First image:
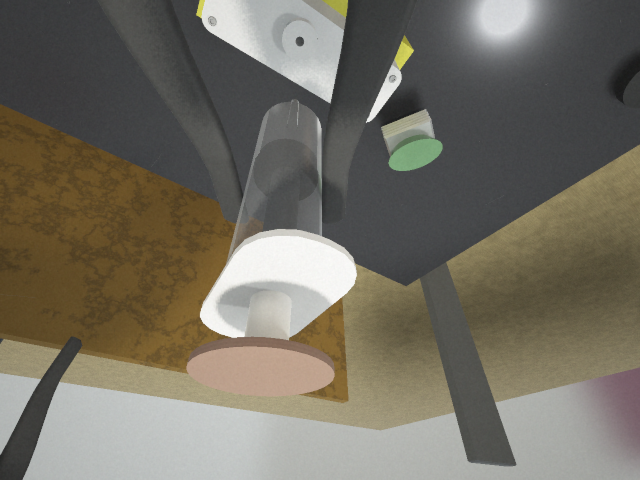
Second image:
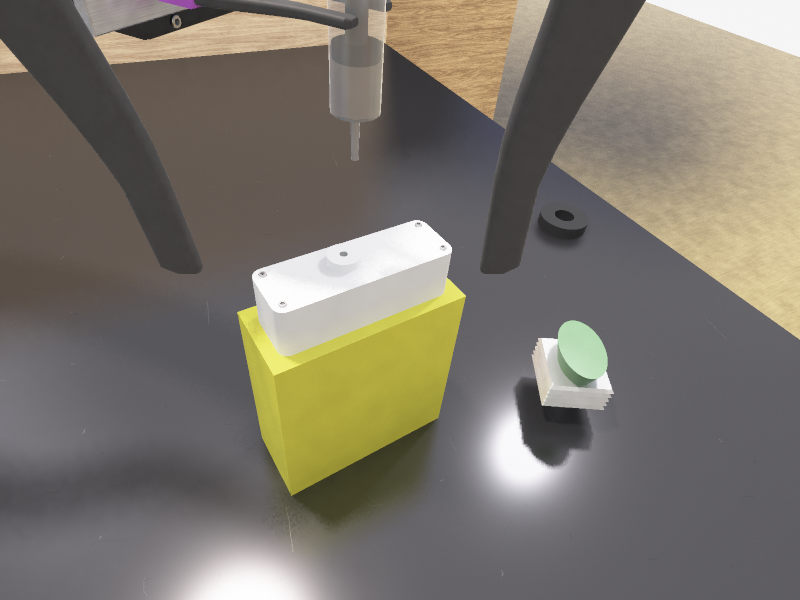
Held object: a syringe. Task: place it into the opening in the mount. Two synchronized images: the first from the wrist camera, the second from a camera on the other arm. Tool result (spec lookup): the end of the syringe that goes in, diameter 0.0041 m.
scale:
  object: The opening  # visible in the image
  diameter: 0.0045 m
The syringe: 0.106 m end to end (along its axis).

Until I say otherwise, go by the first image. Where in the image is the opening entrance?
x=299, y=41
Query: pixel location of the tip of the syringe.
x=295, y=103
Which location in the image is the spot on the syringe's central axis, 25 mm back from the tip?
x=291, y=135
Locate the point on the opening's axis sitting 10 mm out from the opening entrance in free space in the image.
x=299, y=48
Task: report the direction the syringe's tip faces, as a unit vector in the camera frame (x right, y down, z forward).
[0.00, -0.75, 0.66]
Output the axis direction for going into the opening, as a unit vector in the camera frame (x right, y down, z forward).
[-0.01, -0.75, 0.66]
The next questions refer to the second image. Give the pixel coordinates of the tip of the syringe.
x=354, y=159
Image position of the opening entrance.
x=343, y=253
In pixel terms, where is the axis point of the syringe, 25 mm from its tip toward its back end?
x=355, y=104
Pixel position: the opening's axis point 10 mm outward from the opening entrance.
x=343, y=238
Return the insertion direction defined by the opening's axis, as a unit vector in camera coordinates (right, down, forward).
[-0.08, 0.72, 0.69]
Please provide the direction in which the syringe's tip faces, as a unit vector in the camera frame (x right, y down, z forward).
[-0.07, 0.72, 0.69]
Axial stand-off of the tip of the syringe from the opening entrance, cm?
5.68 cm
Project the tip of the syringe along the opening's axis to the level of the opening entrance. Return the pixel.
x=352, y=257
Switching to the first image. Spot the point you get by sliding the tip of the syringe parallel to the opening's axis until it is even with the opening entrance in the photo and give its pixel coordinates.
x=300, y=54
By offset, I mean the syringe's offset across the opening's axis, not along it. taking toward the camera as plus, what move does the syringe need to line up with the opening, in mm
+5.7 mm
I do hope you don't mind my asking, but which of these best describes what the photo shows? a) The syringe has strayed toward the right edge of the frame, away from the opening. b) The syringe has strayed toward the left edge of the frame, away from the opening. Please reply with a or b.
a
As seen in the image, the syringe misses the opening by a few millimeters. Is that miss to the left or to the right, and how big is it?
To the right, 0.9 mm
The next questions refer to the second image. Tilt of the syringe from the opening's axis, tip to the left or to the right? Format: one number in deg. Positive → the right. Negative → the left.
0
